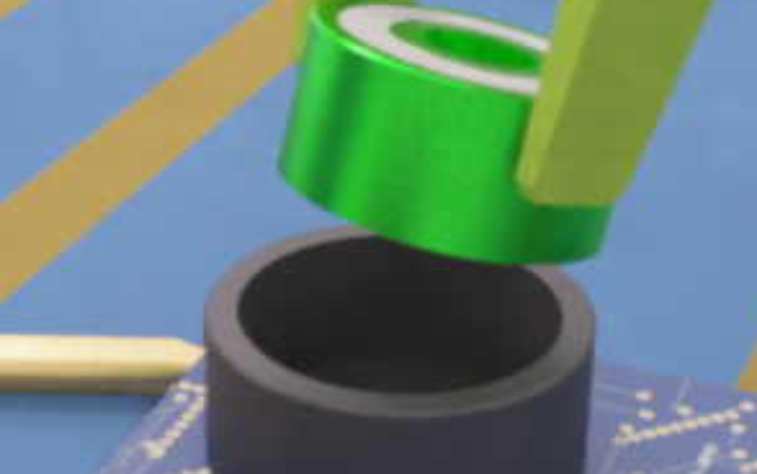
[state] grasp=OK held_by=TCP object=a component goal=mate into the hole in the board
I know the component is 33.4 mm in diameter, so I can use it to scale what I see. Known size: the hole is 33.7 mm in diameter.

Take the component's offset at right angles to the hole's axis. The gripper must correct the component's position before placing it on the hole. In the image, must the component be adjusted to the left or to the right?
To the left
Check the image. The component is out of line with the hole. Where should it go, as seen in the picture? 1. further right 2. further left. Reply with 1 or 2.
2
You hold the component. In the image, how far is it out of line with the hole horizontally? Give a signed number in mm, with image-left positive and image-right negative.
-4 mm
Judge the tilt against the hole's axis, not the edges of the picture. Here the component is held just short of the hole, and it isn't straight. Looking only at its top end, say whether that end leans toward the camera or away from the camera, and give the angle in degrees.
Away from the camera, 9.5°
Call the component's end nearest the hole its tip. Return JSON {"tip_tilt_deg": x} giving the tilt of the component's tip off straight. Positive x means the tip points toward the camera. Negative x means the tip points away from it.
{"tip_tilt_deg": 9.5}
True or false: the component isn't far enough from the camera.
True
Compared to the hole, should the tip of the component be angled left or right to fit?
Right.
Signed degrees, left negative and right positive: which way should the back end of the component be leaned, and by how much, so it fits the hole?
-11.7°
